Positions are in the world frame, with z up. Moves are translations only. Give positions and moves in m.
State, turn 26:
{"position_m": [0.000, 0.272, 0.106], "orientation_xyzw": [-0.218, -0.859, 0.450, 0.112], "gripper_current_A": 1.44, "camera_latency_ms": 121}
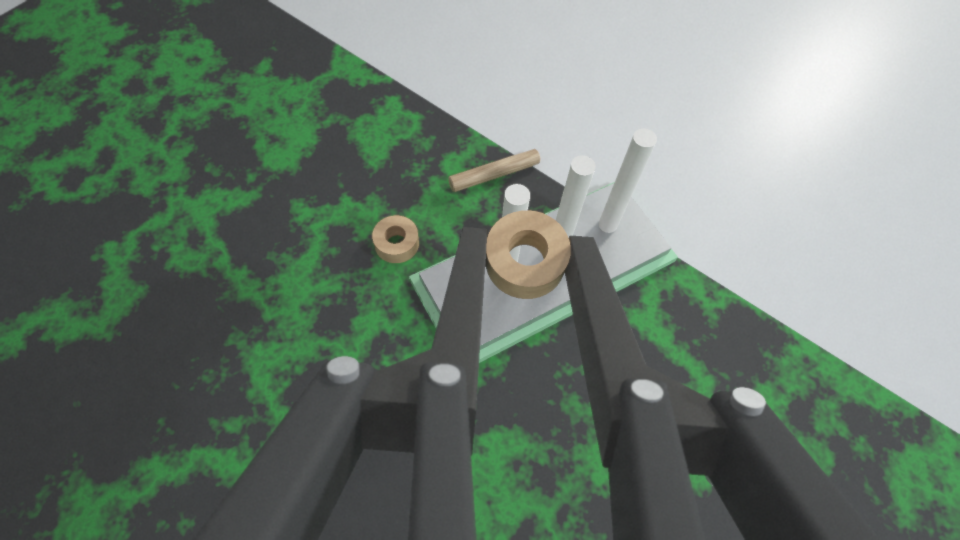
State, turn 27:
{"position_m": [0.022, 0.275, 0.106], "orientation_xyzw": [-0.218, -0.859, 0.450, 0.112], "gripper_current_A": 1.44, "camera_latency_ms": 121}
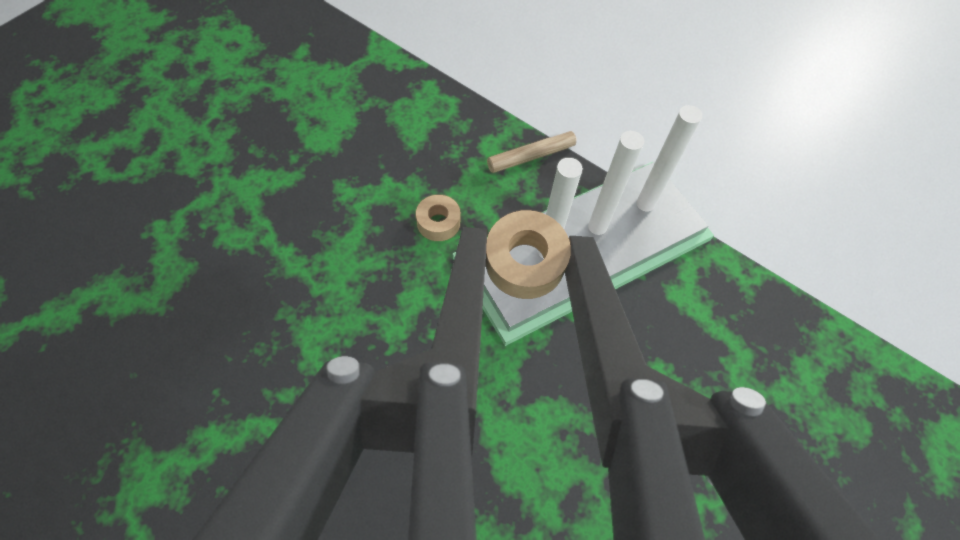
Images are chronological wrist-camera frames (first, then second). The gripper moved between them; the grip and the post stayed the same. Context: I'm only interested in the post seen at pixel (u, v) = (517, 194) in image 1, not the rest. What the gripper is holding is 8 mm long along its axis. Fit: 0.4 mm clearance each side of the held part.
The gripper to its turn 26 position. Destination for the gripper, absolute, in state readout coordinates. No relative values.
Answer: [0.000, 0.272, 0.106]
